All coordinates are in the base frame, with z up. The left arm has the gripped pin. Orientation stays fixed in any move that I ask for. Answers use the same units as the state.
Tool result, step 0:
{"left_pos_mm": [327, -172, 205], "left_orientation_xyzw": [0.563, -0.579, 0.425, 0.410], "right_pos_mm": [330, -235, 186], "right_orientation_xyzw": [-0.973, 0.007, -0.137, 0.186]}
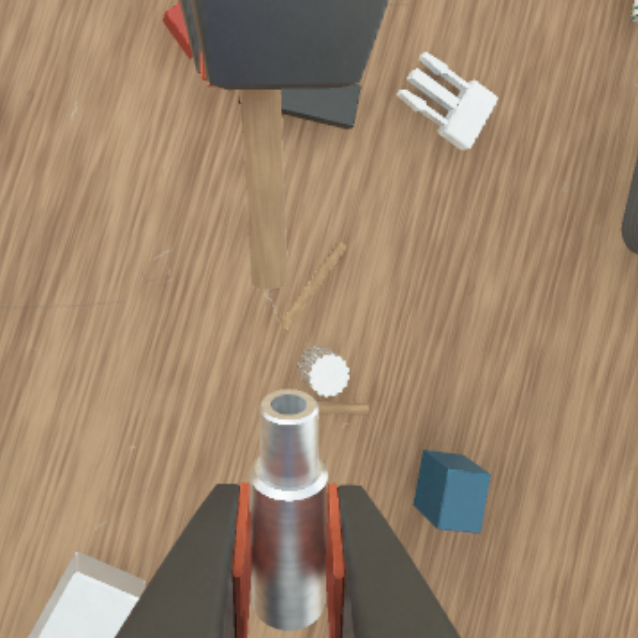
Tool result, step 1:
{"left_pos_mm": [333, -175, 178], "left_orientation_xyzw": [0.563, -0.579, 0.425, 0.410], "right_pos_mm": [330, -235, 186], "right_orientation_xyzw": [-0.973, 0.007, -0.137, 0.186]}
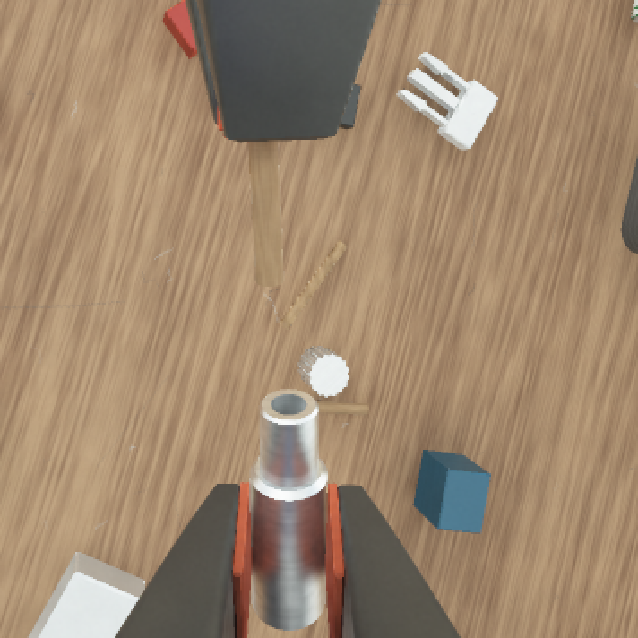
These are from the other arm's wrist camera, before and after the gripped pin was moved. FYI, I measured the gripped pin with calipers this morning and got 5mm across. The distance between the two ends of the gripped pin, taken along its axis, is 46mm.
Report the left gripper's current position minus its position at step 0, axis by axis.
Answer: [6, -3, -27]
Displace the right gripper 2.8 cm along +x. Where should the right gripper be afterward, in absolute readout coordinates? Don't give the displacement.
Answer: [358, -235, 186]
